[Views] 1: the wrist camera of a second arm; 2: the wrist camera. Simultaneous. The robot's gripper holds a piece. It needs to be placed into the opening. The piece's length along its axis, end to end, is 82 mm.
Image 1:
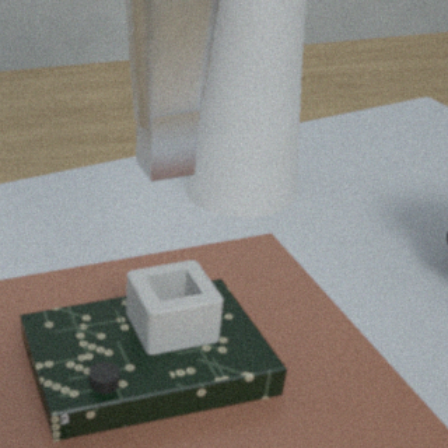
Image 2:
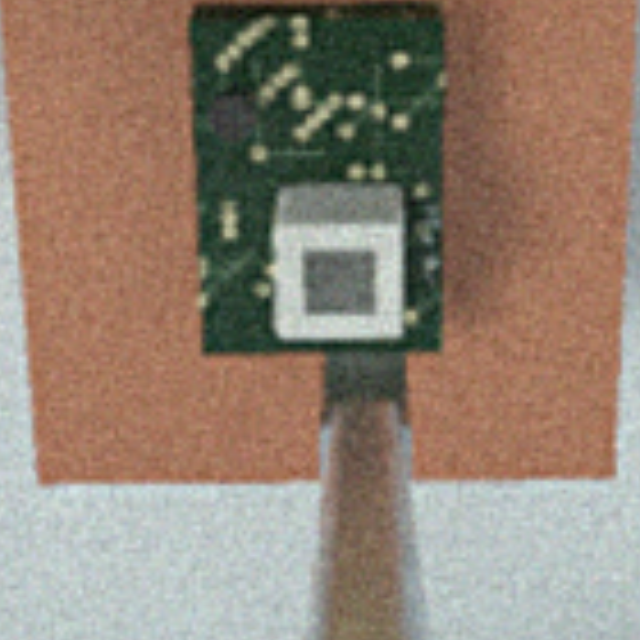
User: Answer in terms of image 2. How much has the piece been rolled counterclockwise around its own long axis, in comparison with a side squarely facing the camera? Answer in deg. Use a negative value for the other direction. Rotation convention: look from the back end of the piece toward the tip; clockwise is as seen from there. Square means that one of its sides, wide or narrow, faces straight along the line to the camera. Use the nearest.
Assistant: 0
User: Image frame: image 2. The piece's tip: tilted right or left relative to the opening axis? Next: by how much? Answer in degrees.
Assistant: 0 degrees
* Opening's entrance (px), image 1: (173, 285)
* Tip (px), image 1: (164, 168)
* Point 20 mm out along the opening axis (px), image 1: (178, 213)
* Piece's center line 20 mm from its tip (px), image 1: (168, 80)
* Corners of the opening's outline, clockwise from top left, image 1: (145, 276), (186, 269), (203, 293), (160, 301)
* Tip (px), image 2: (365, 389)
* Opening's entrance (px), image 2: (339, 282)
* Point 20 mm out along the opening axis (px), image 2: (337, 360)
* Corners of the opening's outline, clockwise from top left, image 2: (302, 249), (376, 248), (376, 315), (303, 315)
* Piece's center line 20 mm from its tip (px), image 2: (366, 498)
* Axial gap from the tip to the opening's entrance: 29.8 mm
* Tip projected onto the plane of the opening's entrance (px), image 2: (364, 268)
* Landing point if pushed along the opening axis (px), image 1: (159, 278)
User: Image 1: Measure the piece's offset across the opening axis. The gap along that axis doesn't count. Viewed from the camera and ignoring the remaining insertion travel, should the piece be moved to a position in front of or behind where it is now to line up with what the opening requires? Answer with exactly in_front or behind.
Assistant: in_front
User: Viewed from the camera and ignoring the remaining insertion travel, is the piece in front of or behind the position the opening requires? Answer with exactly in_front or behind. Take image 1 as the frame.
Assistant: behind
